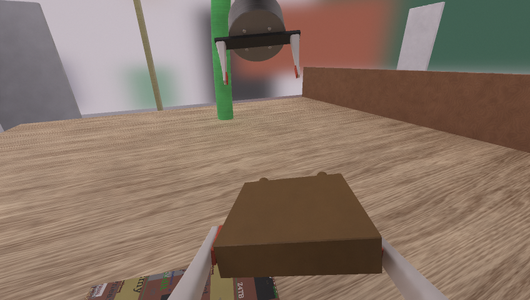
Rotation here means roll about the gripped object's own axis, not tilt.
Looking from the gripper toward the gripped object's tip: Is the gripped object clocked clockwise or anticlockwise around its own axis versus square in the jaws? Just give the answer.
Anticlockwise

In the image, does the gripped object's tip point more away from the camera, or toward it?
Away

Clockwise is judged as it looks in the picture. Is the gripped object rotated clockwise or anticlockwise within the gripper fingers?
Anticlockwise
